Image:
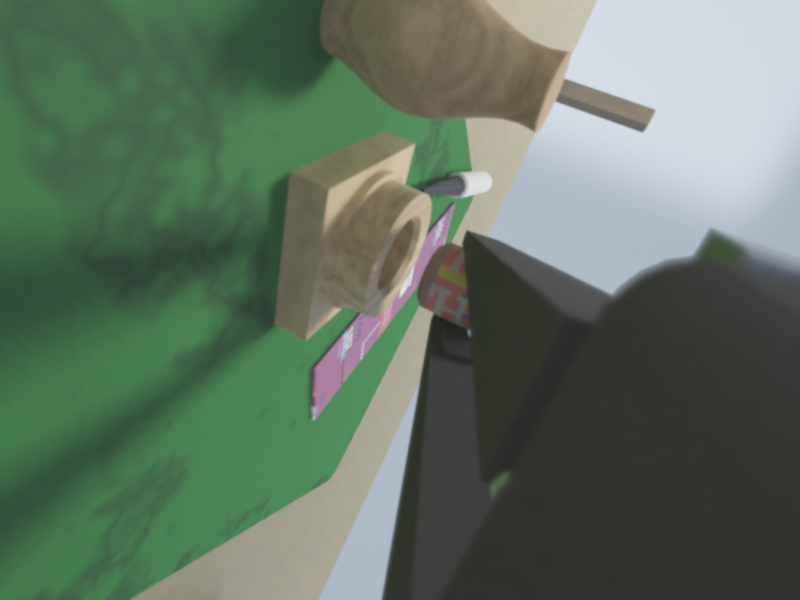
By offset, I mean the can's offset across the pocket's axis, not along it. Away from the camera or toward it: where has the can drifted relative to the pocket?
Away from it
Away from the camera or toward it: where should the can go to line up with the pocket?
Toward it
